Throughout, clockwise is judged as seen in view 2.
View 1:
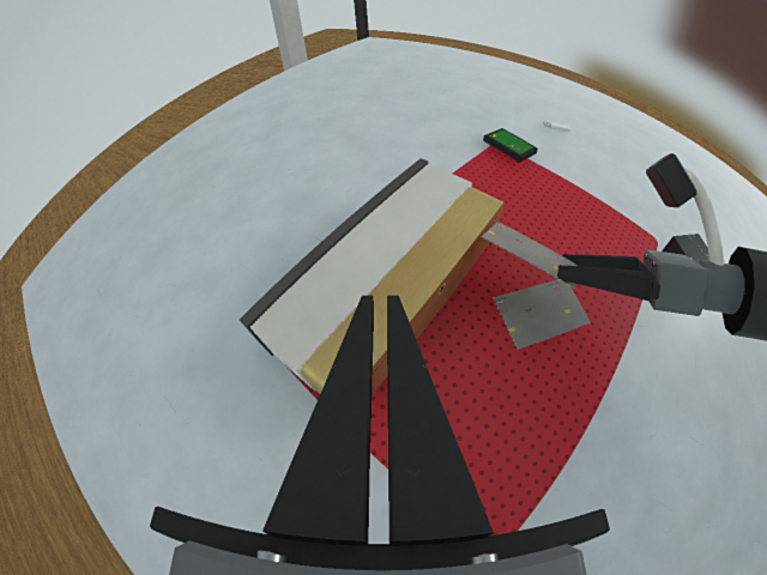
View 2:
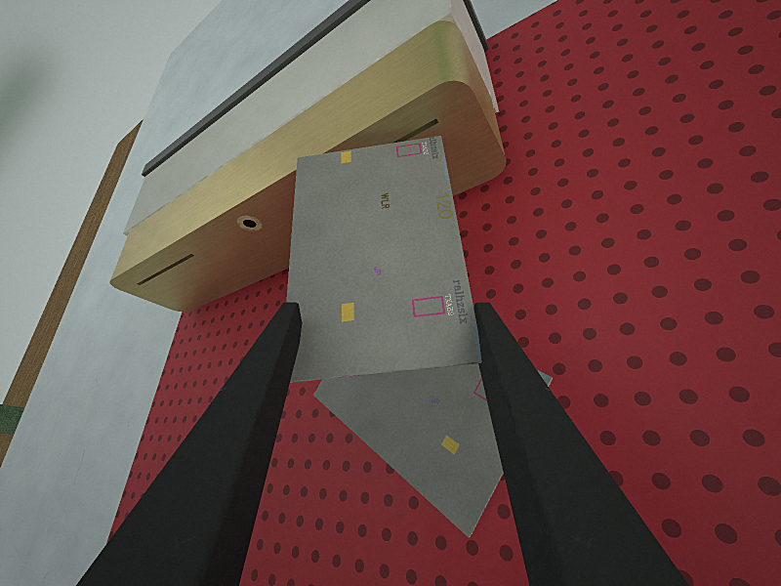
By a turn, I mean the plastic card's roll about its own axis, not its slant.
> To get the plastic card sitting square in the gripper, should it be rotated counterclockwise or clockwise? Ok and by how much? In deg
clockwise, 8 degrees
